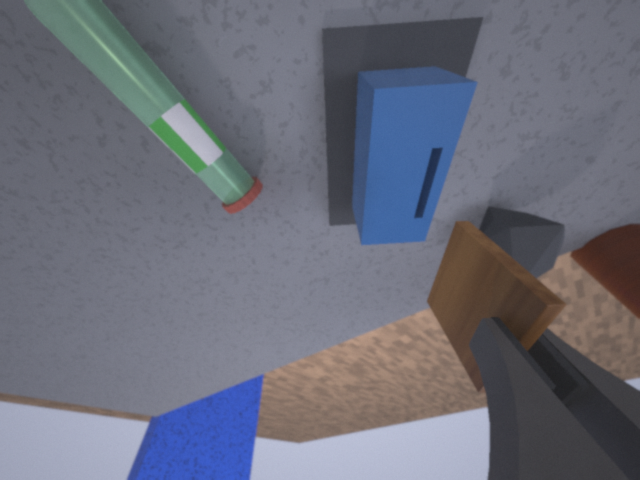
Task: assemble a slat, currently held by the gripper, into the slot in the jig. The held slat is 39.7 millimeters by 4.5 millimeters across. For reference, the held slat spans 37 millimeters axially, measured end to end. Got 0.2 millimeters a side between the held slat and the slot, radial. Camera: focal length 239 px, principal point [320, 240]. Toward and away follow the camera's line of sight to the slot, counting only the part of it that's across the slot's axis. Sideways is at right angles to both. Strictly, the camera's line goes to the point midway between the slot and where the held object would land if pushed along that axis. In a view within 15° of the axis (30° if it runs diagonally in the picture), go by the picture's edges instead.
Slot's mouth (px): [426, 186]
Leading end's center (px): [444, 265]
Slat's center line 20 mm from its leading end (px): [476, 305]
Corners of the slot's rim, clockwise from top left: [432, 148], [443, 147], [422, 217], [413, 218]
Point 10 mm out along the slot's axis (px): [434, 197]
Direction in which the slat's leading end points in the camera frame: [-0.06, -0.56, 0.83]
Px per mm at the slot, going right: 2.2
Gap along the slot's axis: 46.5 mm
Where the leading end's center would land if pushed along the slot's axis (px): [408, 199]
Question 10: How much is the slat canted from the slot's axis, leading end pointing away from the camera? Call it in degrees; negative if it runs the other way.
+5
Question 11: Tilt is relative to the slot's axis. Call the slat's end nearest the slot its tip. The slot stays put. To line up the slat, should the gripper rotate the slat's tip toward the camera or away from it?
Rotate the tip 5° toward the camera.
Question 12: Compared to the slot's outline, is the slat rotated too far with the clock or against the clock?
with
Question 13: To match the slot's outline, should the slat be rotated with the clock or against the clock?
against
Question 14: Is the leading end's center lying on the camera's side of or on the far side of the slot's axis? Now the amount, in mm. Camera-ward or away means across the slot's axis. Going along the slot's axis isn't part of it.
Far side, 0.9 mm
